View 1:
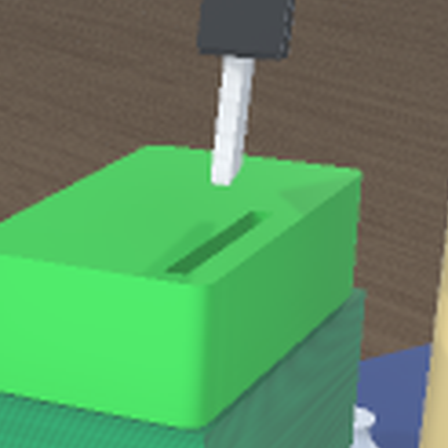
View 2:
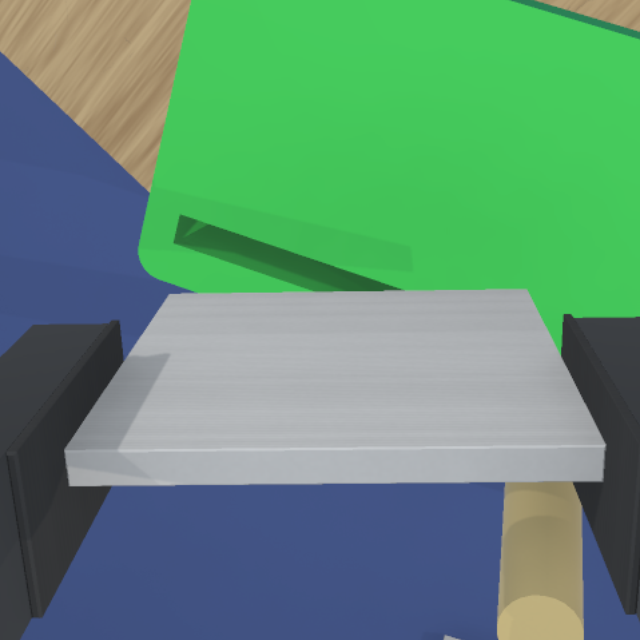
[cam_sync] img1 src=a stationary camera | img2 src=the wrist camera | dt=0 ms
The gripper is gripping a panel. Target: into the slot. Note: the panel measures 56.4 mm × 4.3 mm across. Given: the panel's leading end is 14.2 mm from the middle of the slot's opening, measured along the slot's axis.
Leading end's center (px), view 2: (347, 303)
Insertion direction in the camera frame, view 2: [0.20, -0.27, 0.94]
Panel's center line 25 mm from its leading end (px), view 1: (239, 69)
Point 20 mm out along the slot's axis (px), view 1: (226, 158)
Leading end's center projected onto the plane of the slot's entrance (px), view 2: (365, 281)
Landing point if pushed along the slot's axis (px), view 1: (223, 233)
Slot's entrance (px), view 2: (328, 280)
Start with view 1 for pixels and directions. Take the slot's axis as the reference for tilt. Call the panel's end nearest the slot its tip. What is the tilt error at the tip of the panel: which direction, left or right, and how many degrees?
Left, 3°
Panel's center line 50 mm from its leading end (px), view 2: (335, 453)
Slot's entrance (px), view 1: (221, 240)
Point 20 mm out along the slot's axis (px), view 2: (298, 312)
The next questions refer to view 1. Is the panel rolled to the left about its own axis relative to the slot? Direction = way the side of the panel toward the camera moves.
No
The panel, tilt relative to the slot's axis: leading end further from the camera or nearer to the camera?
Nearer
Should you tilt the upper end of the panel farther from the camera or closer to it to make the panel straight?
closer
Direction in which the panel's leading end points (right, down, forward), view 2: [0.01, -0.32, 0.95]
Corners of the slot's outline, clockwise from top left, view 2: (179, 214), (491, 319), (481, 348), (173, 243)
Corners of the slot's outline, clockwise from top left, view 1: (162, 271), (252, 210), (274, 213), (186, 275)
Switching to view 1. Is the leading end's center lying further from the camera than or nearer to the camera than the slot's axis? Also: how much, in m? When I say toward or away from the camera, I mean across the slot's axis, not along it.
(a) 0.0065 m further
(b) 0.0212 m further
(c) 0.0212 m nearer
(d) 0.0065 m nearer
a
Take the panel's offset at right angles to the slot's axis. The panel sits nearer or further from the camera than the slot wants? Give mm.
Further, 6.5 mm.
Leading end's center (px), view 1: (226, 175)
